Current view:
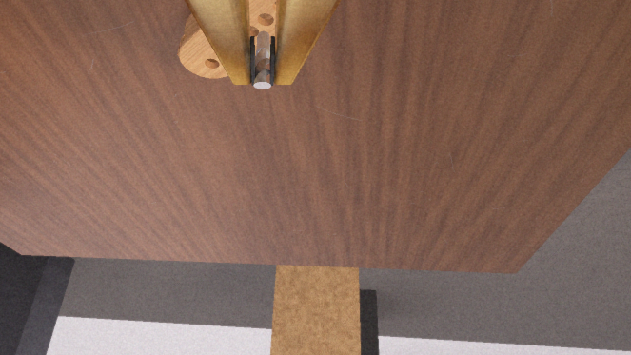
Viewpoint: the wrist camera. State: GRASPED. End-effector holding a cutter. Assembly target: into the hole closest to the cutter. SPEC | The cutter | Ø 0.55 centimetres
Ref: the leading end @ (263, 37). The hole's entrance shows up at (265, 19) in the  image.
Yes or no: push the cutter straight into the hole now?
No. Tilt the cutter's back end 33° further from the camera, pivoting on its leading end. Move the cutter 2.5 mm nearer to the camera. Then guide it straight in.
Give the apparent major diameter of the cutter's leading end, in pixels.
10
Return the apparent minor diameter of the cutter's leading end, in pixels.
10
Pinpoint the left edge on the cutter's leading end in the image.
(258, 36)
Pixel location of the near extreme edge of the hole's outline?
(266, 13)
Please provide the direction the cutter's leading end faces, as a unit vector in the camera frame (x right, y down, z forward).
[0.01, -0.40, 0.92]
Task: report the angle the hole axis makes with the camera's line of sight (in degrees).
44
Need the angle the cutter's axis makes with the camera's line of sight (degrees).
13
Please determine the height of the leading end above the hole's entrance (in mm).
8.1
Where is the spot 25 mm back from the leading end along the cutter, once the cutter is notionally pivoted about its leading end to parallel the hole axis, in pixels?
(258, 81)
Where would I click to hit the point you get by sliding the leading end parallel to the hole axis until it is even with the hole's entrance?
(265, 23)
